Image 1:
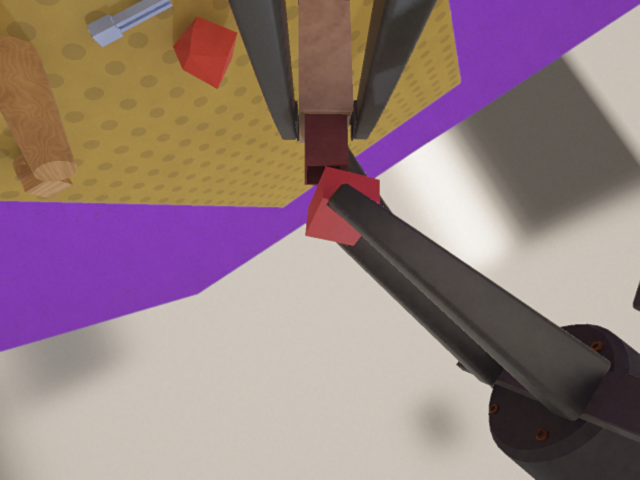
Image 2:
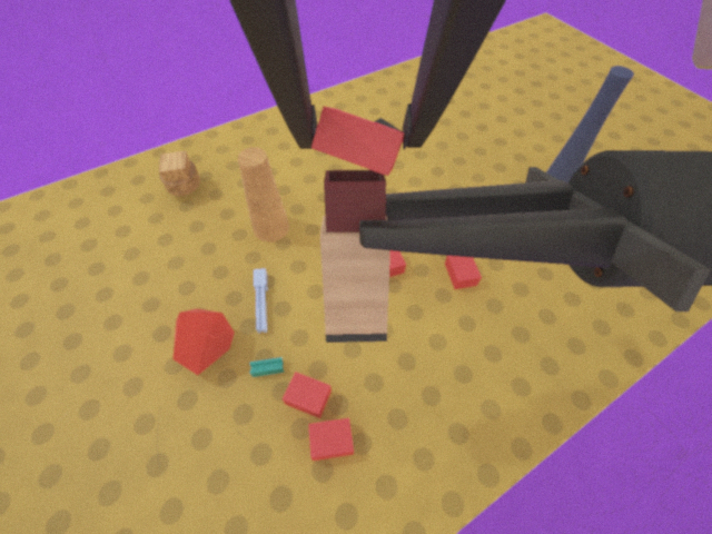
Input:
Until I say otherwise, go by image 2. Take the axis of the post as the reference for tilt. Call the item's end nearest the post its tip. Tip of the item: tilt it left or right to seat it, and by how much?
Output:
Right by 18°
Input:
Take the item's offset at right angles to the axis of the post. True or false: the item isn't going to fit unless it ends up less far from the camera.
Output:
False
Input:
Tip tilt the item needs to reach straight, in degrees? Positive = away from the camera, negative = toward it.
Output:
+7°
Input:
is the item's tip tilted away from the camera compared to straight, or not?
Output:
no
